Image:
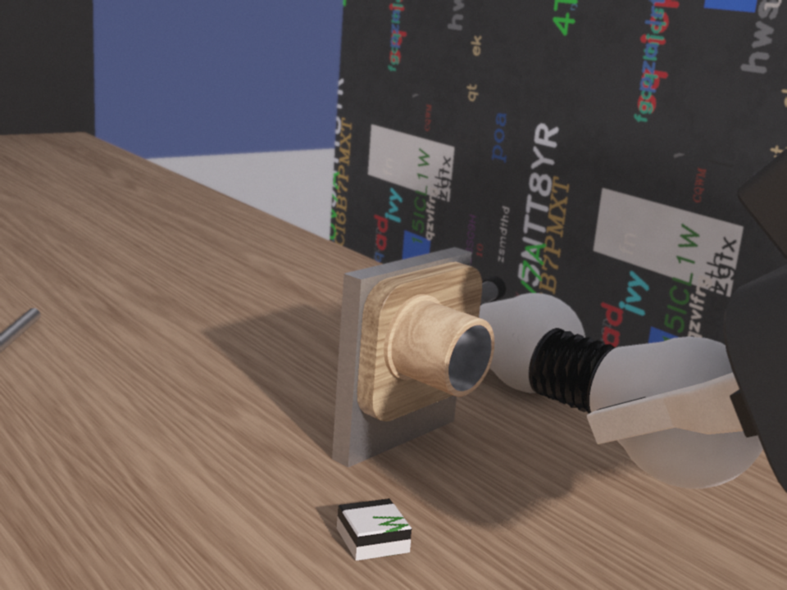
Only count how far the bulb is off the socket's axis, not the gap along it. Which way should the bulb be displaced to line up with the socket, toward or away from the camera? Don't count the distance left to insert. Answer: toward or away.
away
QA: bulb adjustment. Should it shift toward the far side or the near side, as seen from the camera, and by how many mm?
Far side, 3.2 mm
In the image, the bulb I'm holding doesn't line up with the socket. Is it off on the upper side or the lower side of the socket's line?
upper
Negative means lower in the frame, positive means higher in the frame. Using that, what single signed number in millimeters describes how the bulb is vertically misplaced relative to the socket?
+9.3 mm
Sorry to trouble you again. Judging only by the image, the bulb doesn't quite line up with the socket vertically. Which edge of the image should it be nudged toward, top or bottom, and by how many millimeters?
Bottom, 9.3 mm
